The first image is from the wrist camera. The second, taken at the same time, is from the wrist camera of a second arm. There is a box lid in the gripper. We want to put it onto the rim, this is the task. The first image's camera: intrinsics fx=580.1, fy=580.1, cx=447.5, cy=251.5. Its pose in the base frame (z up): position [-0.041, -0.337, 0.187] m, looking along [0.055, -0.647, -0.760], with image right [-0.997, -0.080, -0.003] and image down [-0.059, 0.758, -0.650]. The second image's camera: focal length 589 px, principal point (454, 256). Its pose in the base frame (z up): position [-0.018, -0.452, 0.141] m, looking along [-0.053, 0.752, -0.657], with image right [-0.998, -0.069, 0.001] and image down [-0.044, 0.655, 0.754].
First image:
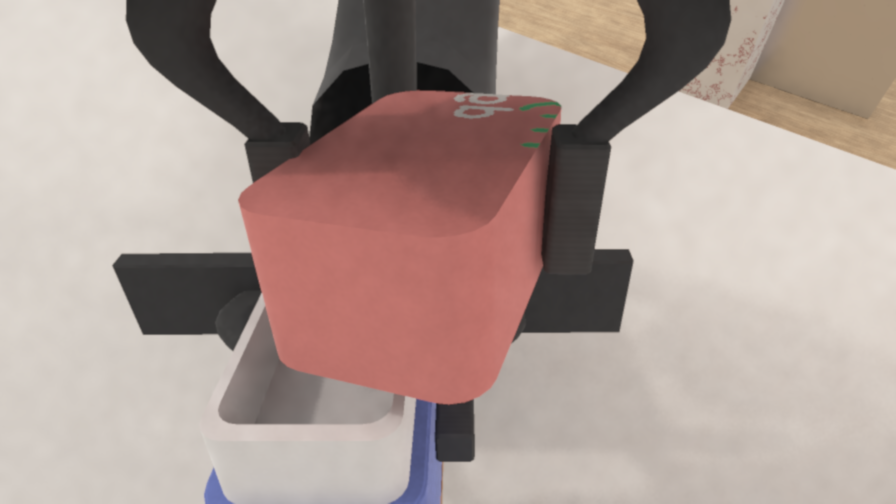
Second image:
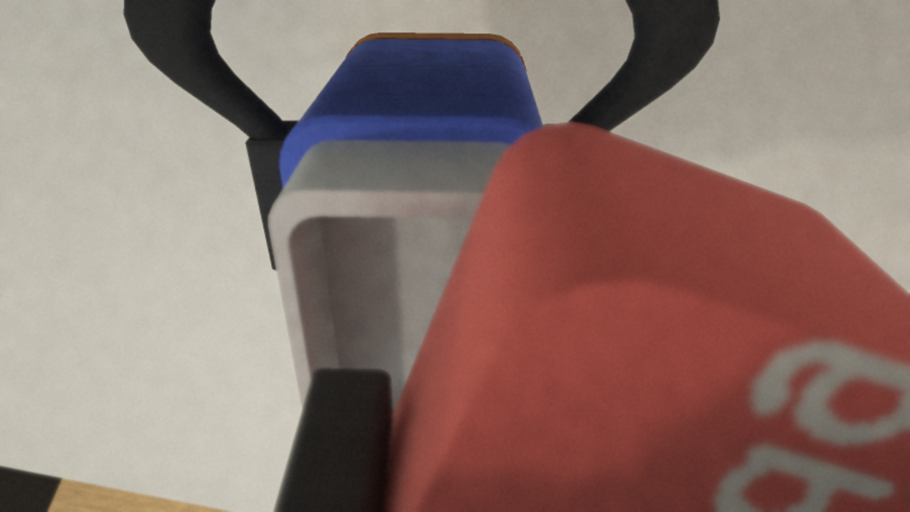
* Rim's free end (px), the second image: (411, 371)
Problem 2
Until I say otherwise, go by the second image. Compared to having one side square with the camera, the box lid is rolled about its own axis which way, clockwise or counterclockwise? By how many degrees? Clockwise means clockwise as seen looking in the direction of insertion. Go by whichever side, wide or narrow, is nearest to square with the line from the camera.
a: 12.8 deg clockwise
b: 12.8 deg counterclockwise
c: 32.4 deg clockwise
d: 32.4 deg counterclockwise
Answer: c
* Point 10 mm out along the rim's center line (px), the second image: (404, 436)
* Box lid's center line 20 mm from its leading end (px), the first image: (426, 172)
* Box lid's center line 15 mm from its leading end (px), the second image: (592, 498)
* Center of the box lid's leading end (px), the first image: (434, 281)
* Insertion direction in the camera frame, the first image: [0.02, 0.85, 0.53]
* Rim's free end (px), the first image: (328, 326)
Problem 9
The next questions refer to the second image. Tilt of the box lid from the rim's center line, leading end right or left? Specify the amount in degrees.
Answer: Right, 1.5 deg
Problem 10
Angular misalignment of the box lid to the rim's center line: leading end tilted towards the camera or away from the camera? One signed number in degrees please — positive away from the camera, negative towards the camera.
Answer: 1.4
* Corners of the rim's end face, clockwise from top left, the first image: (281, 251), (420, 250), (400, 441), (189, 441)
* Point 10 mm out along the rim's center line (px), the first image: (320, 277)
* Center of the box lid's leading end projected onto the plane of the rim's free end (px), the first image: (435, 308)
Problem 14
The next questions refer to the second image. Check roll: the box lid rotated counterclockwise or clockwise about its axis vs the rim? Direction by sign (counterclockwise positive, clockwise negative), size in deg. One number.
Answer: -18.9
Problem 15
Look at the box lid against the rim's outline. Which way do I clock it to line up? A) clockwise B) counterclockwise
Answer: B
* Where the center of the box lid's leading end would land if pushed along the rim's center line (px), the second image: (563, 344)
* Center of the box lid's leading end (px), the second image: (571, 379)
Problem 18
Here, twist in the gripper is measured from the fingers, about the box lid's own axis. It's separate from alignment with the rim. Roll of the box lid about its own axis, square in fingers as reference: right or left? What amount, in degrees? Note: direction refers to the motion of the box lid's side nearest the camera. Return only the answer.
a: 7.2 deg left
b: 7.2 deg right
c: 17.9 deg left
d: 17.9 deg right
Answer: d
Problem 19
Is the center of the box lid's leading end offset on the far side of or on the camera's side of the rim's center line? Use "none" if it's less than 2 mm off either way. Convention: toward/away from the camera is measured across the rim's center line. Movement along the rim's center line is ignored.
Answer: Camera's side
